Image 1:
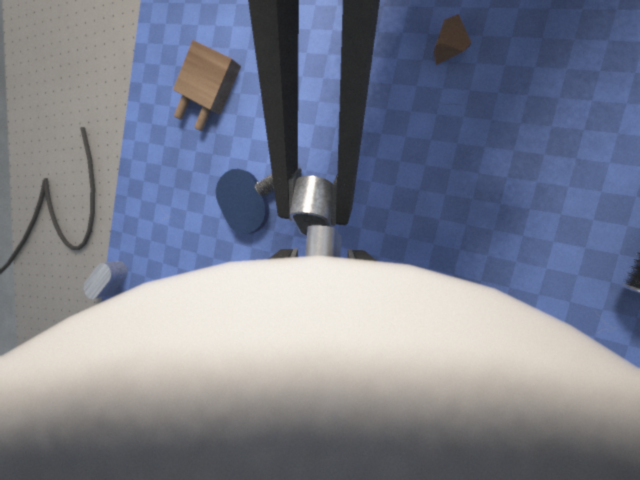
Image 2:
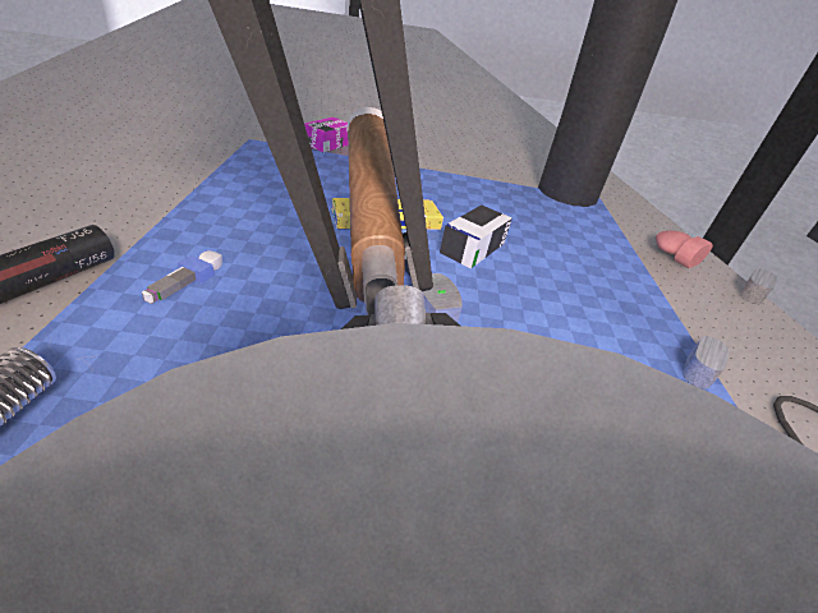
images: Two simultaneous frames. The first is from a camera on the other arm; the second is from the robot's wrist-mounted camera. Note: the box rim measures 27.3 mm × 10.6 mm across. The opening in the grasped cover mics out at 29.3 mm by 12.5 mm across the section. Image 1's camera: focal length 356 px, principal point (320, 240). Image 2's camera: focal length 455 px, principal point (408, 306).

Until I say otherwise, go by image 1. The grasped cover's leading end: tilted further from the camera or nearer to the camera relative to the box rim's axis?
nearer

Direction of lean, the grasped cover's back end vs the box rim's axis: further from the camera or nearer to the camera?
further

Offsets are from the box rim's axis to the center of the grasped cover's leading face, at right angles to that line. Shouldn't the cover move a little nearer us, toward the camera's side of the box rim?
Yes

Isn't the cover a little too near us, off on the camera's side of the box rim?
No

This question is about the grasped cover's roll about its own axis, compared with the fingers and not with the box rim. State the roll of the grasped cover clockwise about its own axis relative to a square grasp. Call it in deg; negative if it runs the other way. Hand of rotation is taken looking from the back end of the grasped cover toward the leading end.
0.0

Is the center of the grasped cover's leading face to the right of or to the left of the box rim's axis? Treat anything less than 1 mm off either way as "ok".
left

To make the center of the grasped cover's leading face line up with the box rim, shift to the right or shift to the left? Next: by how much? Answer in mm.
right, 6 mm
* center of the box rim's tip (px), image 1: (325, 232)
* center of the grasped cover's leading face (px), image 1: (312, 226)
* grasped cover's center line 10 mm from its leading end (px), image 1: (316, 204)
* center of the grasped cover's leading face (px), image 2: (400, 312)
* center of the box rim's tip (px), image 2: (381, 303)
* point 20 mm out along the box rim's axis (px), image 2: (385, 355)
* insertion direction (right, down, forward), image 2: [-0.10, -0.77, 0.63]
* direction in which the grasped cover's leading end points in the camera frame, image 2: [-0.04, -0.85, 0.52]
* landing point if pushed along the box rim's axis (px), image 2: (399, 306)
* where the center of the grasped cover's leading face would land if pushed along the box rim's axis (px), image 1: (311, 232)

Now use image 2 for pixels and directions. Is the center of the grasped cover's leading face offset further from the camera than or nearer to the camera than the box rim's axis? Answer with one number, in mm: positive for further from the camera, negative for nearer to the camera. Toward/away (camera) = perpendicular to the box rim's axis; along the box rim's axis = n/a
2

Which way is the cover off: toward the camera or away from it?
Away from the camera, 2 mm.

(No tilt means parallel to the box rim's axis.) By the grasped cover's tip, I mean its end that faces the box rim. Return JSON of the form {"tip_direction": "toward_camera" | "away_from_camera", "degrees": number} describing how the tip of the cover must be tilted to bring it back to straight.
{"tip_direction": "away_from_camera", "degrees": 7.7}
